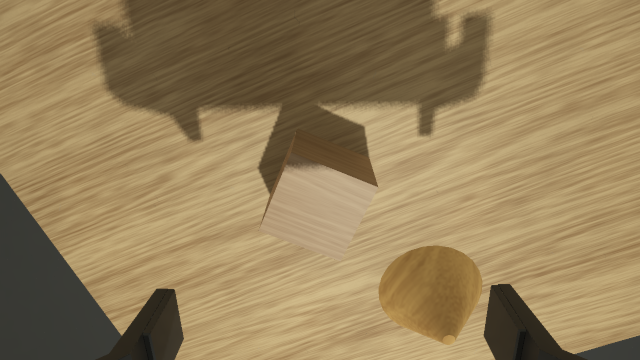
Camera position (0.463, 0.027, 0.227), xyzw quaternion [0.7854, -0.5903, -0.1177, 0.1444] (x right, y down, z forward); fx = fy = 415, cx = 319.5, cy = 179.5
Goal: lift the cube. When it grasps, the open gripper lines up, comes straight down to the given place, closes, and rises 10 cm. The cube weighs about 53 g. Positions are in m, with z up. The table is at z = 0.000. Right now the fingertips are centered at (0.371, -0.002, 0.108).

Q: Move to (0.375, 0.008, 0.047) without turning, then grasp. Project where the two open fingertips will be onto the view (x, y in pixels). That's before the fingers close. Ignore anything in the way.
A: (200, 220) and (424, 216)

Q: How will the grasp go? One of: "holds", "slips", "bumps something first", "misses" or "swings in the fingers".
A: misses

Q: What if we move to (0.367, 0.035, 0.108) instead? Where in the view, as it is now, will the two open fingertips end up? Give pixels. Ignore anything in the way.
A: (74, 298) and (382, 294)

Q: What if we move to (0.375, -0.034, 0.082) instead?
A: (277, 284) and (540, 280)
